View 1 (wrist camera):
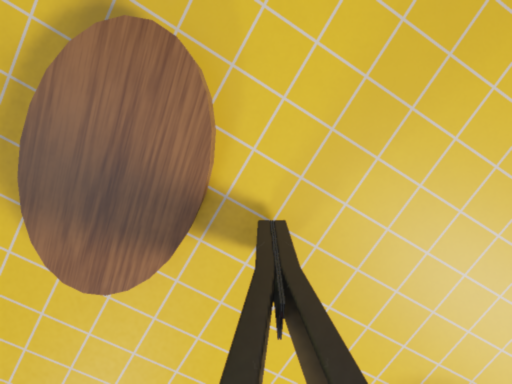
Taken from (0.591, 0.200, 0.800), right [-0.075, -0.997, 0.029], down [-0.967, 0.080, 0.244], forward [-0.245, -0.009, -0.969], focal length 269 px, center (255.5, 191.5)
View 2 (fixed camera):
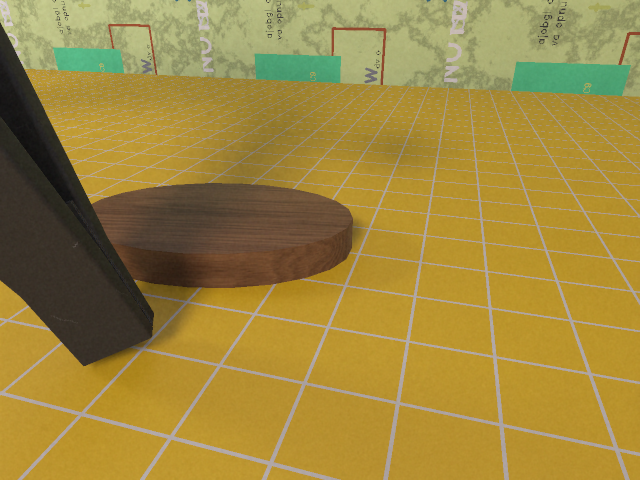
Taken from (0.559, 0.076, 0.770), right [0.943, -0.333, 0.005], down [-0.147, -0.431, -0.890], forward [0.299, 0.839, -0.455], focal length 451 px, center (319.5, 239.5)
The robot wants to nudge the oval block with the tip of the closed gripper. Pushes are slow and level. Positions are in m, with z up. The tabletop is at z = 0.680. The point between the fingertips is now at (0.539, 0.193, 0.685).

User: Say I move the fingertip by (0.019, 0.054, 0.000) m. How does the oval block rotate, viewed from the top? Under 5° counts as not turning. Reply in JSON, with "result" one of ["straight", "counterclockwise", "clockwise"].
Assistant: {"result": "clockwise"}
